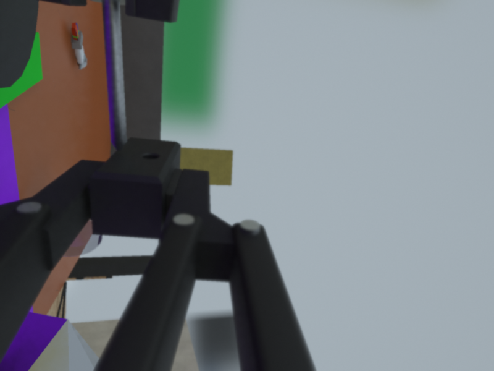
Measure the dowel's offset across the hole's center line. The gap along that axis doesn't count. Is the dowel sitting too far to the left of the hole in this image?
Yes
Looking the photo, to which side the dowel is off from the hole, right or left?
Left
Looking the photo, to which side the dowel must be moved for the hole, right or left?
Right
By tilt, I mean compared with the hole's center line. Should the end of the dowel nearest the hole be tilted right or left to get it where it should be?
left
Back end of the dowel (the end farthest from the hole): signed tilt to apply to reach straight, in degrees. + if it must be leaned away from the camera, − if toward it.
-4.8°
